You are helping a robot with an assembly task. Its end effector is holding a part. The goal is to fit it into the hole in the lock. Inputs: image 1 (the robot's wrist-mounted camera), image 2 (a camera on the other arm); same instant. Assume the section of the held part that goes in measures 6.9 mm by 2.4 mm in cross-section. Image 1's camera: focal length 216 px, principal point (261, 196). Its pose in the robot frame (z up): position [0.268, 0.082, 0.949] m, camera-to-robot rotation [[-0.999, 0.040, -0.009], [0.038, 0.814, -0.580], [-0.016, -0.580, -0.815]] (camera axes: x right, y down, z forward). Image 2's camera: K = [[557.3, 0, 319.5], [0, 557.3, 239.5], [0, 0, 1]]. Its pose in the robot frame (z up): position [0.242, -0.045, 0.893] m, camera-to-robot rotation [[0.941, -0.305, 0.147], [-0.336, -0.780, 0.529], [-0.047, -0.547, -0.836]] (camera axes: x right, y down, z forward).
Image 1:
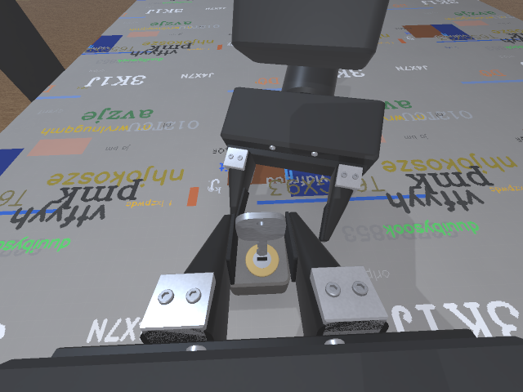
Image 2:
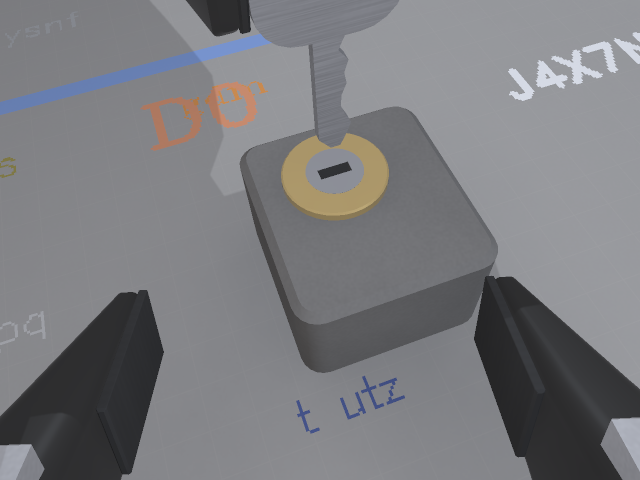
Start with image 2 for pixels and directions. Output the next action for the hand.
It's lined up and straight, so guide it straight in.
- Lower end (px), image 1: (261, 254)
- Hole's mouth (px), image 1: (262, 258)
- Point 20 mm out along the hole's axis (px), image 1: (261, 248)
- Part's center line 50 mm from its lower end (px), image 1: (260, 217)
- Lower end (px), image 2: (333, 142)
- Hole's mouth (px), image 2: (334, 170)
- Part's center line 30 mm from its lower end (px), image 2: (328, 12)
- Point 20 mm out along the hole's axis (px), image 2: (332, 101)
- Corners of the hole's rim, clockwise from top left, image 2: (317, 170), (347, 161), (352, 170), (321, 179)
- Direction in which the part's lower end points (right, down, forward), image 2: [0.05, 0.55, 0.84]
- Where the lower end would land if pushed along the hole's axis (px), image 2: (334, 170)
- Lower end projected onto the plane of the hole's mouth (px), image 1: (262, 258)
